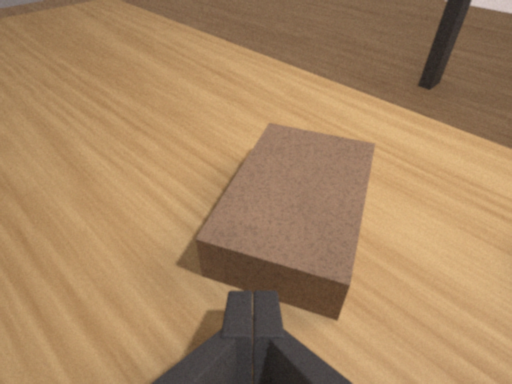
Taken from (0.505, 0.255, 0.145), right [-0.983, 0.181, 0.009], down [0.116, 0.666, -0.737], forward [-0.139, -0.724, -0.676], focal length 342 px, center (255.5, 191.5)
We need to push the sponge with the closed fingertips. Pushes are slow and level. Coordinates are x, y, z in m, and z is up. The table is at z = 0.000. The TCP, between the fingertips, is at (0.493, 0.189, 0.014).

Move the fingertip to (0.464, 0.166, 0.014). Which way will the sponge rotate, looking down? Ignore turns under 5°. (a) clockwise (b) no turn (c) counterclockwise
c
